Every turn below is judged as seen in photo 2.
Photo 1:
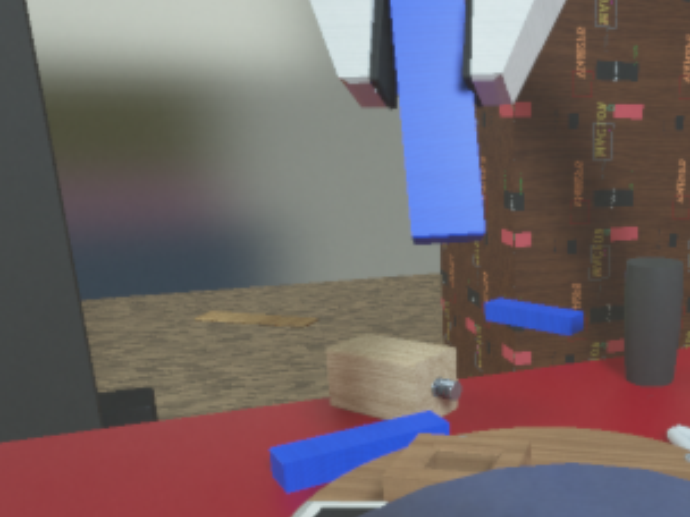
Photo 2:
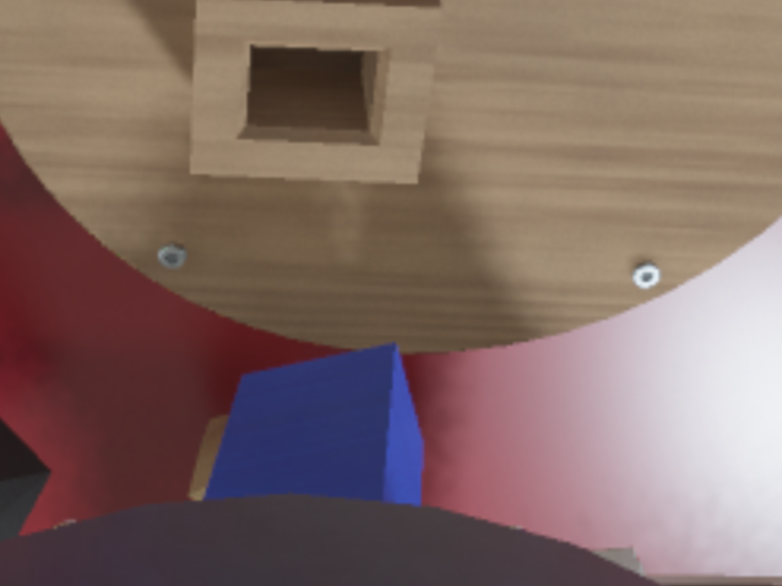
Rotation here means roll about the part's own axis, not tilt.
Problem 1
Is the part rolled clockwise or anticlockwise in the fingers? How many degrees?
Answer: anticlockwise, 16°
